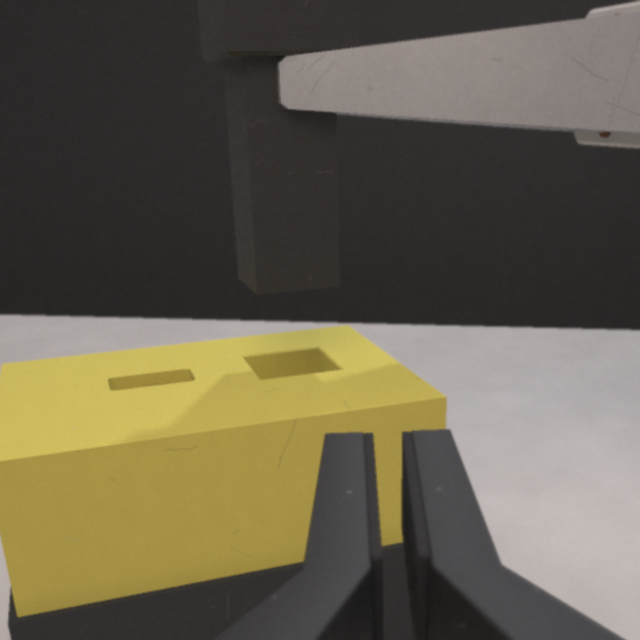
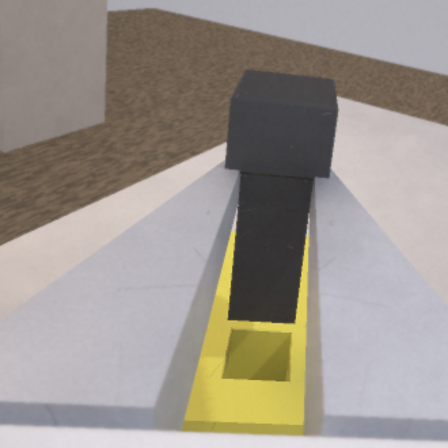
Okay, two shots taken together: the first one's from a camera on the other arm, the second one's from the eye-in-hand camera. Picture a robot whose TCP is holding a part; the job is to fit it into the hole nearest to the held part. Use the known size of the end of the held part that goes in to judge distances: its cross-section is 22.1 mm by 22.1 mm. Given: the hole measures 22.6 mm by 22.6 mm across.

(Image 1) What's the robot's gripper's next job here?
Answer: It's lined up and straight, so guide it straight in.

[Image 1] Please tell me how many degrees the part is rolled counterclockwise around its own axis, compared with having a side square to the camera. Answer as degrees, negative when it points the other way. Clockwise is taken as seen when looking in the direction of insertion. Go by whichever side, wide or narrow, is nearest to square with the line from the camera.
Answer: 15
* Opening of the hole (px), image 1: (291, 362)
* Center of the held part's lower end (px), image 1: (287, 281)
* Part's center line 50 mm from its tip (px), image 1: (278, 77)
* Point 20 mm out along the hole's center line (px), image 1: (287, 291)
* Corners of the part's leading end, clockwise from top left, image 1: (238, 277), (314, 270), (339, 286), (257, 294)
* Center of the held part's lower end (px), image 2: (264, 299)
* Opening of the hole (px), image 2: (259, 353)
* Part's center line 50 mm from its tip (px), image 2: (278, 168)
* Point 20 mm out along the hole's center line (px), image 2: (264, 305)
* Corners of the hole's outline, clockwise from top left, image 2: (232, 328), (291, 331), (289, 380), (221, 377)
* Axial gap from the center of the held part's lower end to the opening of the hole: 23 mm
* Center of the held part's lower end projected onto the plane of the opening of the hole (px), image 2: (258, 353)
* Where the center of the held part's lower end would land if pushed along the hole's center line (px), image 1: (291, 362)
